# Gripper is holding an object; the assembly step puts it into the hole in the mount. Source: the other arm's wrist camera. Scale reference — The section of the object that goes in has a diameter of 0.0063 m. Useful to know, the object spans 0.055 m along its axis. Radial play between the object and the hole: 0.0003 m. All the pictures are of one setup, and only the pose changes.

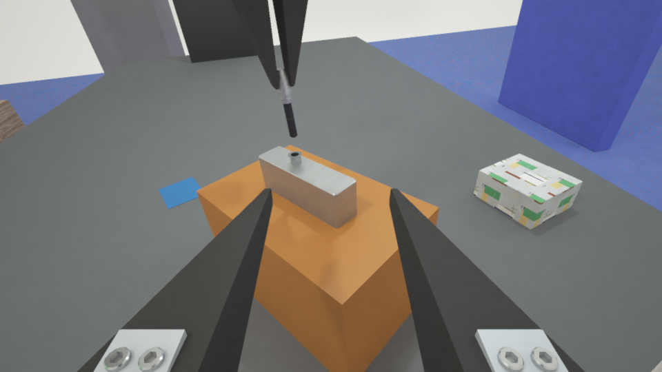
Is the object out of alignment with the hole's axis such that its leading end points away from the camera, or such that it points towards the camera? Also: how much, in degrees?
Away, 0.7°

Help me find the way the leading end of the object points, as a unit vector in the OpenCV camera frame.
[0.12, 0.80, 0.58]

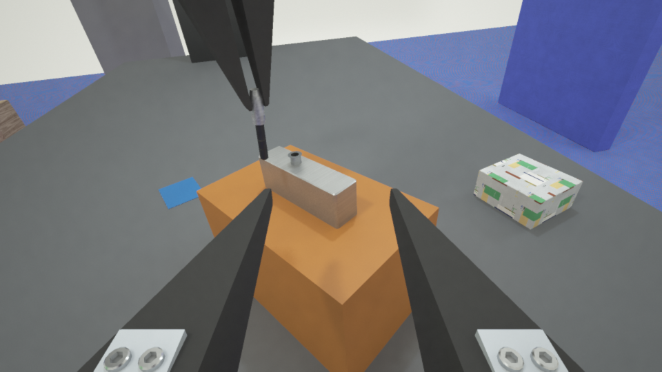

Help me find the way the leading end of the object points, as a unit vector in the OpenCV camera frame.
[0.01, 0.83, 0.56]

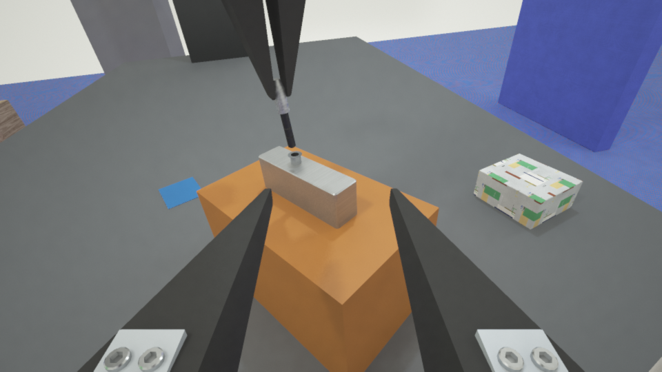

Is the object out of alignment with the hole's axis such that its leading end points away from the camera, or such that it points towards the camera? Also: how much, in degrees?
Towards, 2.4°

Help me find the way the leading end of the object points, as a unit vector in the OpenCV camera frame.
[0.15, 0.83, 0.54]

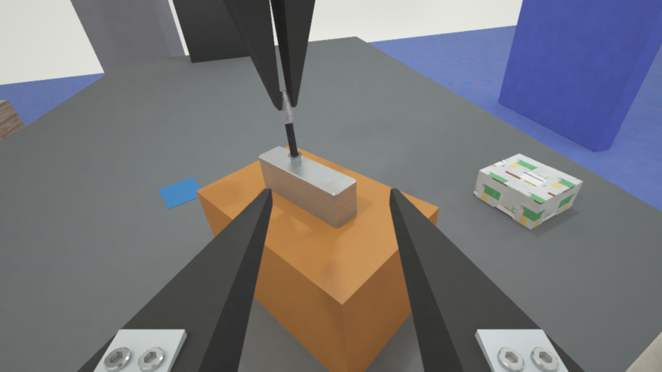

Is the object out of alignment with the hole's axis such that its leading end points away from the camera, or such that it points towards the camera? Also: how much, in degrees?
Towards, 3.7°

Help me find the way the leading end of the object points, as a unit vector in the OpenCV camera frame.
[0.10, 0.85, 0.52]

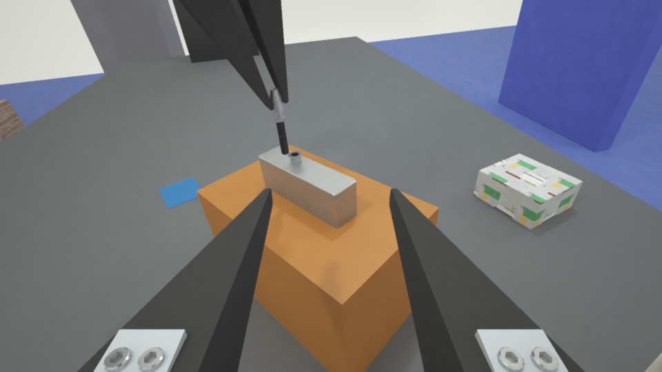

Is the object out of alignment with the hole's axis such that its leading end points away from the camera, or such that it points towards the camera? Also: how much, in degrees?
0.0°

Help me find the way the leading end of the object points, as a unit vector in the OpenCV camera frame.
[0.07, 0.82, 0.57]
